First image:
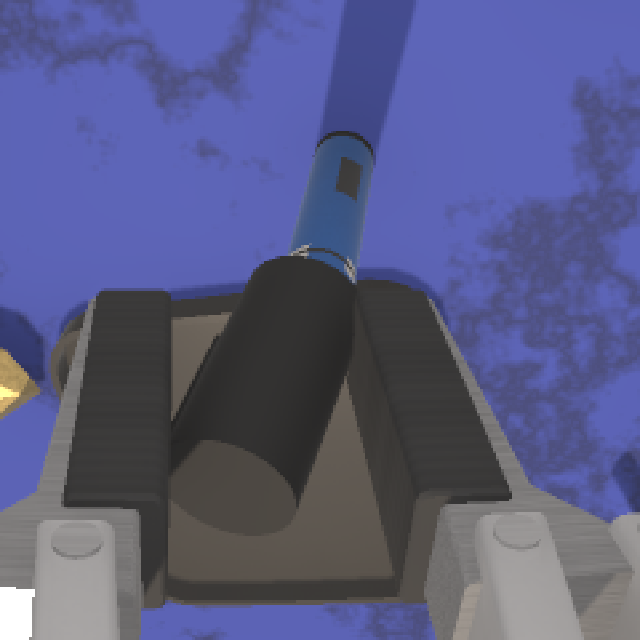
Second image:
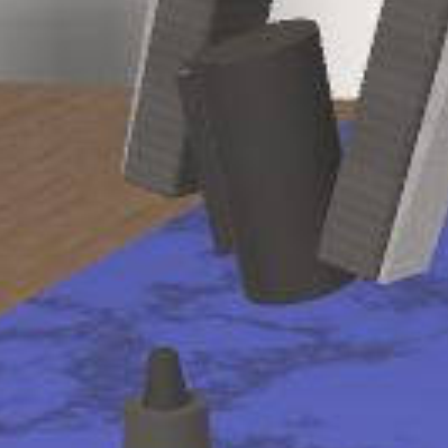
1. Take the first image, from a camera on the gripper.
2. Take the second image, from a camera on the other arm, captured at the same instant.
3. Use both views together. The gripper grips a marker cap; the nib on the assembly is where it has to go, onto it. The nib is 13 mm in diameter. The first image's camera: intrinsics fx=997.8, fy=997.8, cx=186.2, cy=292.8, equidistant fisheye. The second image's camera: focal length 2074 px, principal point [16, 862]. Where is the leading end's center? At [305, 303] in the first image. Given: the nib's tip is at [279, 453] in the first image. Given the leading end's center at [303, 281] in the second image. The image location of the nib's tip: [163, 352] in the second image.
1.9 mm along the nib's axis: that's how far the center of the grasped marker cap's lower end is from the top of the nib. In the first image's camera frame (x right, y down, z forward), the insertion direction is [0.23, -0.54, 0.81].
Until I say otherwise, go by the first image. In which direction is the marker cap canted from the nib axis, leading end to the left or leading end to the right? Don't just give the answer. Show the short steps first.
Leading end at [305, 303]
30 mm back along its center line: [237, 462]
If it were straight, that would be at [272, 443]
The difference has a component of 30.3 px to the left
At about 8.41 px/mm, that's 30.3 / 8.41 = 3.6 mm
Its tail end leans asin(3.6 / 30) = 7° that way, so its leading end points to the right
=> right
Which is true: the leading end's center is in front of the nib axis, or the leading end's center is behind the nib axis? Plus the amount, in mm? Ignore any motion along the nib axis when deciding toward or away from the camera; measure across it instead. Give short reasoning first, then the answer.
The first image: leading end at [305, 303], nib at [279, 453]
The second image: leading end at [303, 281], nib at [163, 352]
Let g be the gap along the axis, d the offset away from the first image's camera, and s the offset to the right in the first image
s ≈ -1.2 mm
In the first image it looks -21.3 mm out along the axis: 0.68 g + 0.73 d = -21.3
In the second image it looks 8.8 mm out along the axis: 0.95 g - 0.22 d - 0.21 s = 8.8
Solving: g = 1.8 mm, d = -30.9 mm
=> in front, 30.9 mm
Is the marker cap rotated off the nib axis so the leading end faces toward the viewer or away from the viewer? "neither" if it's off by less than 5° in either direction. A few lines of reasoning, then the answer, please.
If it were straight, the marker cap would be seen about 34° from end-on
It's seen about 44° from end-on
Its tail end leans 44 - 34 = 10° away from the viewer, so its leading end points toward the viewer
=> toward
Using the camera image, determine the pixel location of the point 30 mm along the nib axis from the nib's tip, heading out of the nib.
[245, 594]
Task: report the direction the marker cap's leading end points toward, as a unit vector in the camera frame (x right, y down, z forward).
[0.35, -0.63, 0.69]
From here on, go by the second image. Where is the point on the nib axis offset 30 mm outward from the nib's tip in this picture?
[155, 125]
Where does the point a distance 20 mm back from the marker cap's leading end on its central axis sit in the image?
[275, 145]
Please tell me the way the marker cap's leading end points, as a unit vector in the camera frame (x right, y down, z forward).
[0.27, 0.81, 0.53]
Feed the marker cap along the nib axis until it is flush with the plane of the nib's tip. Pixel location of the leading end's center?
[303, 294]
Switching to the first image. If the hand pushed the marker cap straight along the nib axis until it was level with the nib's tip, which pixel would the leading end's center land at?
[307, 296]
